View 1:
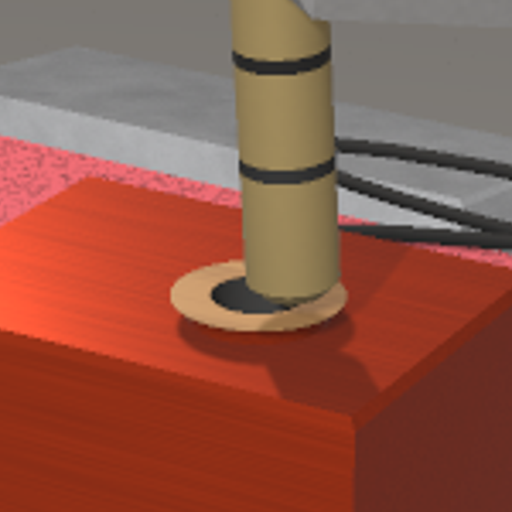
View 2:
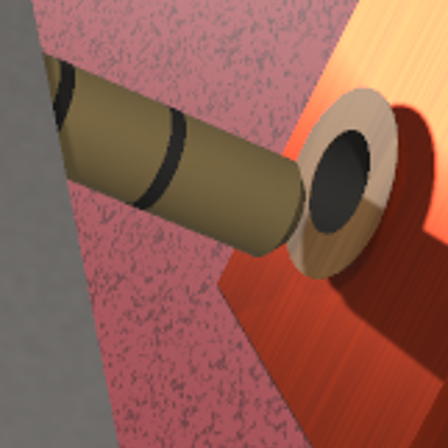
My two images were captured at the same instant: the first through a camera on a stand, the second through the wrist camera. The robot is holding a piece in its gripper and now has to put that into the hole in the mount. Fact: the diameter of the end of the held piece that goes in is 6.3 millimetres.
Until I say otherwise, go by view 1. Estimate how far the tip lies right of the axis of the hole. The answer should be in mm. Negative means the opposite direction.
+2
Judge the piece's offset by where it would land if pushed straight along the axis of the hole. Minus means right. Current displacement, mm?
-2 mm
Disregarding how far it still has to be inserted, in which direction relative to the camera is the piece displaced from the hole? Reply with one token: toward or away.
toward
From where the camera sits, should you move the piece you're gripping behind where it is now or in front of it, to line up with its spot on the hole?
Behind
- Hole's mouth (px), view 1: [258, 295]
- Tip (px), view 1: [293, 290]
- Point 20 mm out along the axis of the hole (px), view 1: [260, 13]
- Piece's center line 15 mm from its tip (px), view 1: [283, 79]
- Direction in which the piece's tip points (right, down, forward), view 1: [0.06, 0.89, 0.45]
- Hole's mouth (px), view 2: [339, 181]
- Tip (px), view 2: [285, 213]
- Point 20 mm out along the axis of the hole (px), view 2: [46, 73]
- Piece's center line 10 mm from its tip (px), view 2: [144, 153]
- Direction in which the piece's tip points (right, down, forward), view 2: [0.88, 0.42, 0.24]
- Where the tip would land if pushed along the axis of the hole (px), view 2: [307, 220]
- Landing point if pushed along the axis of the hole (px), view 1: [293, 312]
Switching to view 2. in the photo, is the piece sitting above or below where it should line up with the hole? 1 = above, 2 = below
2
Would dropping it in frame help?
No
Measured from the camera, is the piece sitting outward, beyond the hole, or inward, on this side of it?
Outward
